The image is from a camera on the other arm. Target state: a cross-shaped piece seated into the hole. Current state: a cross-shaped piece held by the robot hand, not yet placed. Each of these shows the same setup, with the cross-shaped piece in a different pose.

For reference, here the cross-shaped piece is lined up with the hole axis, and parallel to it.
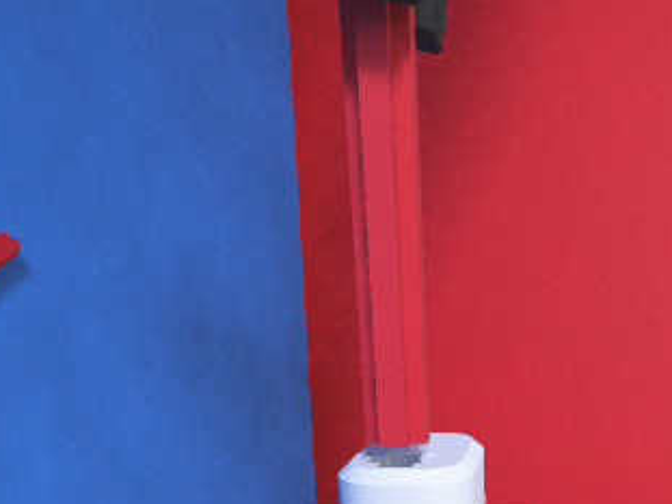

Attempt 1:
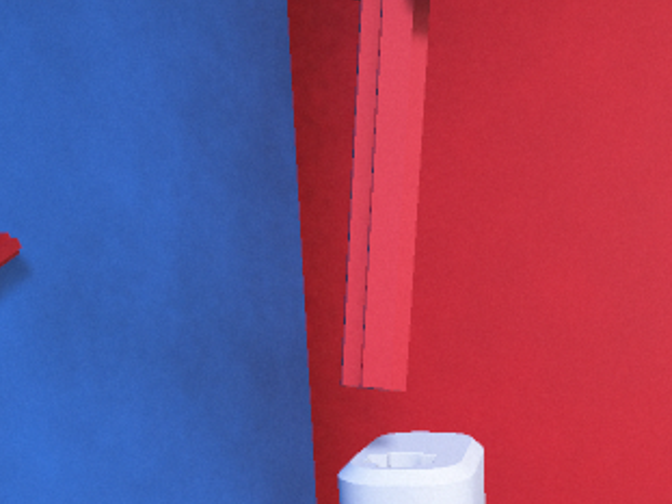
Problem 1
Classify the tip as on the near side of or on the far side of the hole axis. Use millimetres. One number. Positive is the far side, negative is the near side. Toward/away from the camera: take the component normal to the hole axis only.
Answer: -2
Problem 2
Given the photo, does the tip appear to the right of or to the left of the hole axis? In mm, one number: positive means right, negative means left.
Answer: -3
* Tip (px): [373, 388]
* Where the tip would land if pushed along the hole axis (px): [377, 462]

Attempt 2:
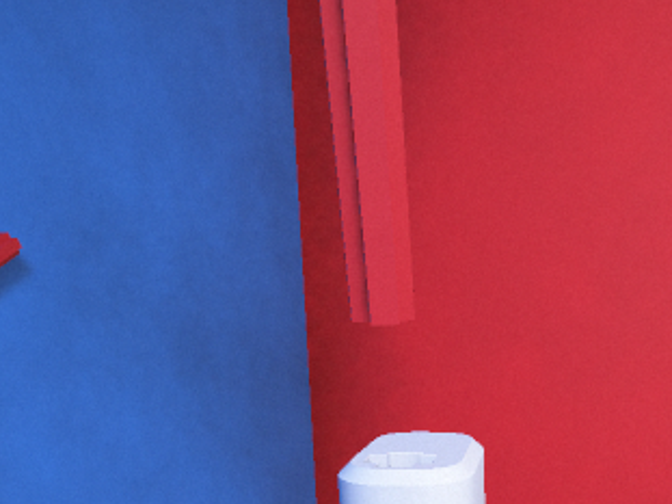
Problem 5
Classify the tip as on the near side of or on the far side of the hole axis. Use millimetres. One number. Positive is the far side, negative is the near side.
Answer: 1
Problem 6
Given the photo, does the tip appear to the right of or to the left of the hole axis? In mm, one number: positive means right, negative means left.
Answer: -1
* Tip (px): [382, 318]
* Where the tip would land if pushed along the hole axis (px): [390, 457]

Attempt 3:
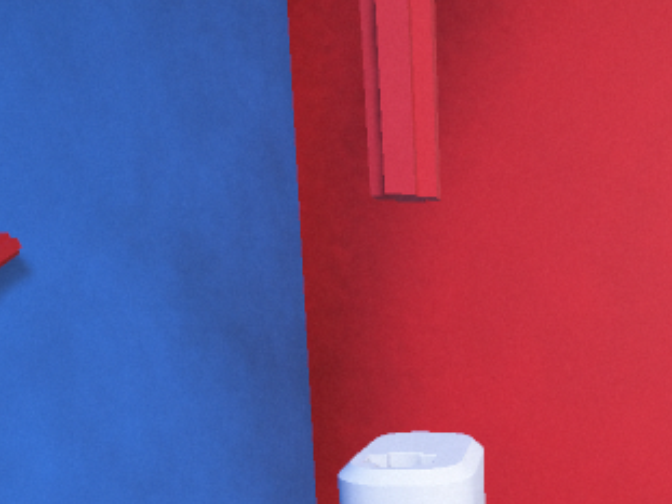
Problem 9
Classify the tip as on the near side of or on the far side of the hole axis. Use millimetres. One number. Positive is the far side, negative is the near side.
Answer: -1
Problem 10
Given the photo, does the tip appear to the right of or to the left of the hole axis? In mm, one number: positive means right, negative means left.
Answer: 3
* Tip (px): [406, 198]
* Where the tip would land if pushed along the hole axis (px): [417, 460]

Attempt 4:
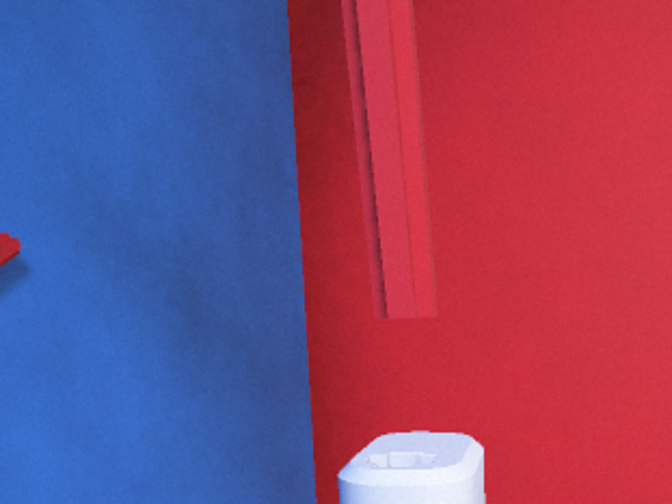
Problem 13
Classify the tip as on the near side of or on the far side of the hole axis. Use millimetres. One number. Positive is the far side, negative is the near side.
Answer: 4
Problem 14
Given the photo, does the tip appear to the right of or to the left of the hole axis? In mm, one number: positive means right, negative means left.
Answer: 2
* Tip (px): [407, 317]
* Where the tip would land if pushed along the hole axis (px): [413, 452]

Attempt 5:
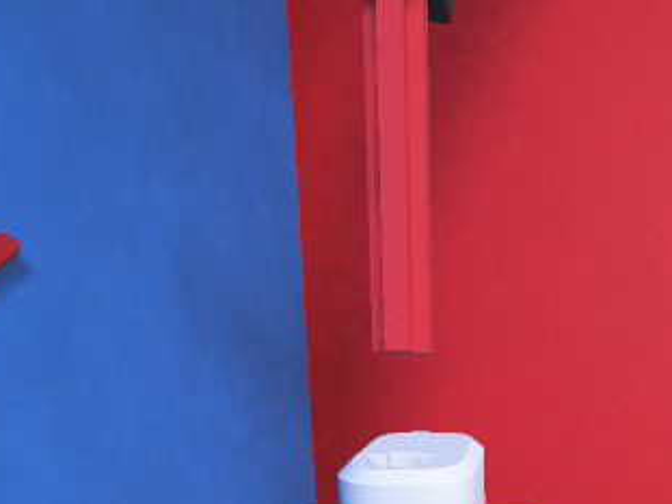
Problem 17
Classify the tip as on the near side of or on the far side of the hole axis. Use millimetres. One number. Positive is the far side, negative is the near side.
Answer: 10
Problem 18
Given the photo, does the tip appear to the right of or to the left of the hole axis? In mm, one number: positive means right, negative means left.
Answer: 1
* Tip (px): [403, 353]
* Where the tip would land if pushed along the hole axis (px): [407, 446]

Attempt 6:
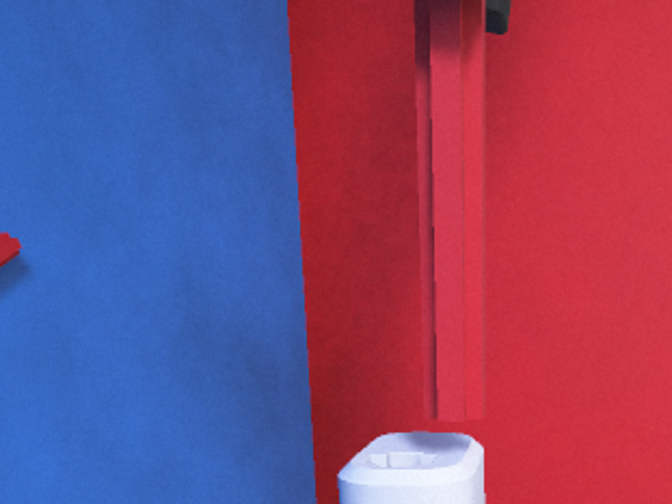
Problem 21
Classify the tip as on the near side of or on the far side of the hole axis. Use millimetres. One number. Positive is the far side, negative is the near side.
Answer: 1
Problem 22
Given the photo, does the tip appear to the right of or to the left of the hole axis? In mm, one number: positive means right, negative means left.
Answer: 9
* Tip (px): [455, 416]
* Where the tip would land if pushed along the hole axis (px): [456, 456]
